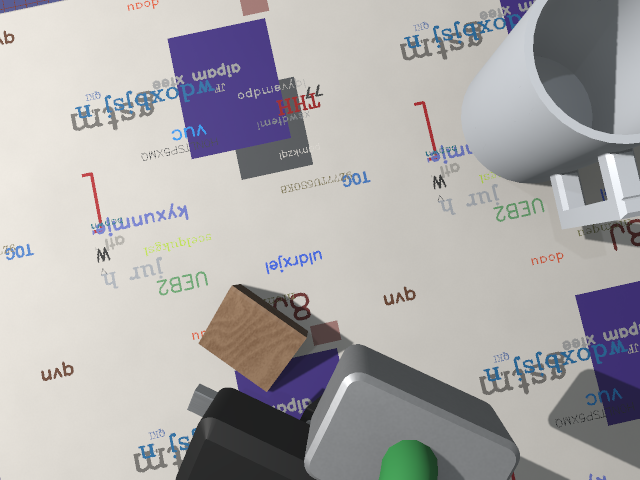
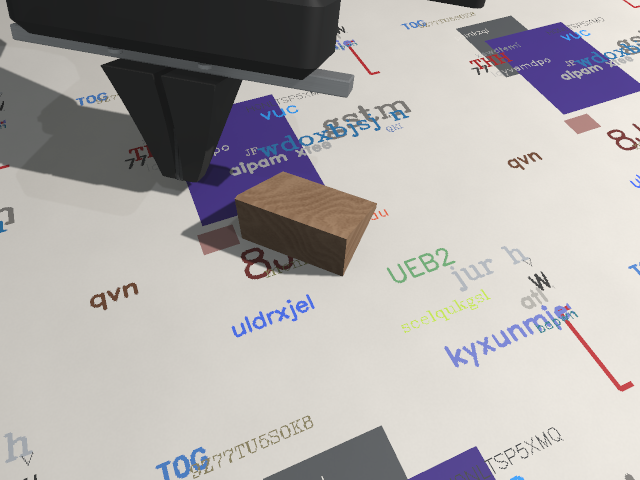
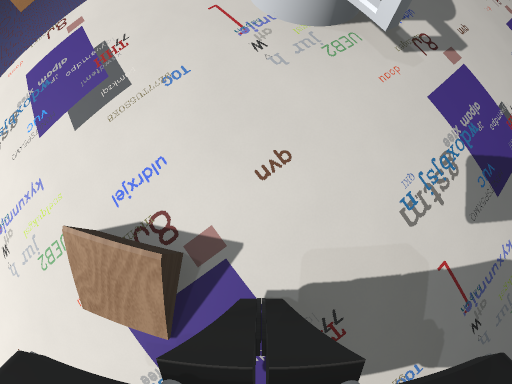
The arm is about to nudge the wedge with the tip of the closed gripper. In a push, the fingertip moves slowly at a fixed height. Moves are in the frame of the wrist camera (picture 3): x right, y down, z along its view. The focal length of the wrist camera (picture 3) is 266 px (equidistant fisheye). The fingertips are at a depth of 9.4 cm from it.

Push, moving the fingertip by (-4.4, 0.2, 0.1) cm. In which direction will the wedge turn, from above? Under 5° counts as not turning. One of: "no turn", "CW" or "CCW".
CW

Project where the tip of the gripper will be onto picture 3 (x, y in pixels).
(150, 304)

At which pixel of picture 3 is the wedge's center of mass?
(121, 274)

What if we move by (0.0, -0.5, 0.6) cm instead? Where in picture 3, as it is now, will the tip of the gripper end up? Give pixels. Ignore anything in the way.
(262, 288)

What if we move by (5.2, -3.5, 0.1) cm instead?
(393, 212)
